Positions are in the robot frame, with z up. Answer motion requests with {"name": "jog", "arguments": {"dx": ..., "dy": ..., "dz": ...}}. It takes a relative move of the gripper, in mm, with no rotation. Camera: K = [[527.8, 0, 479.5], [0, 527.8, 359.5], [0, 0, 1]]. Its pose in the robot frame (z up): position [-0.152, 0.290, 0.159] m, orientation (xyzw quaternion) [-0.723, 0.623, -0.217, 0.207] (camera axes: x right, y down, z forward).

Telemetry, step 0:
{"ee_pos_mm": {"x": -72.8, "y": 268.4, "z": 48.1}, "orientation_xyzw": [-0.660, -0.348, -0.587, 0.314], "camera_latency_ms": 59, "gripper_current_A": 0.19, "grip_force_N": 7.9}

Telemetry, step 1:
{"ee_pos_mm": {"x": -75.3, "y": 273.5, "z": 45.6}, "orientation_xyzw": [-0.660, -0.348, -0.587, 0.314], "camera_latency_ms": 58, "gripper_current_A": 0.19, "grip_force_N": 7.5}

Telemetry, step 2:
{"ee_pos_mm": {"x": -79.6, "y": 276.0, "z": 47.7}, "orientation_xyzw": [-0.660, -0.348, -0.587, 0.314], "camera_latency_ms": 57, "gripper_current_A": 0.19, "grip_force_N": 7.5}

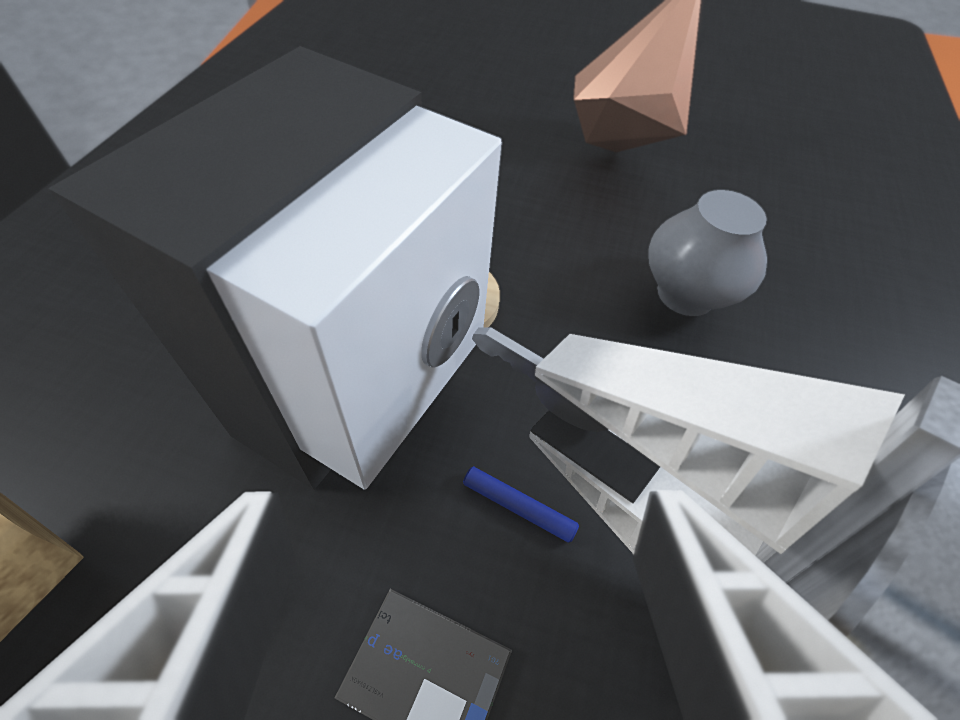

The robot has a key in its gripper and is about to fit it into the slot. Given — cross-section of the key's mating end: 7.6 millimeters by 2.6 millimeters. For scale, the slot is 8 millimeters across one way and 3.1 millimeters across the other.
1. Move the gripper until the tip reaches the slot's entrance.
{"name": "jog", "arguments": {"dx": 0.6, "dy": 5.3, "dz": 1.6}}
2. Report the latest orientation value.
[-0.660, -0.348, -0.587, 0.314]
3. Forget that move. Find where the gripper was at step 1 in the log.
{"x": -75.3, "y": 273.5, "z": 45.6}
